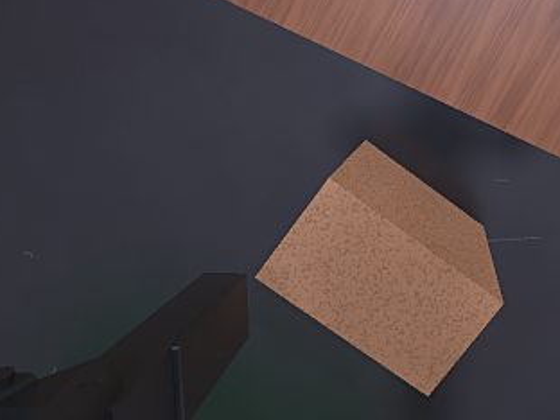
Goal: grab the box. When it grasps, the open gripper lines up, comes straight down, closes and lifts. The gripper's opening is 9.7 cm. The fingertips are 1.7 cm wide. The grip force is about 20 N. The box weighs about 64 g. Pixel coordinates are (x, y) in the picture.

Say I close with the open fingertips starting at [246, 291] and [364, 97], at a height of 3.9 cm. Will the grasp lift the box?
Yes
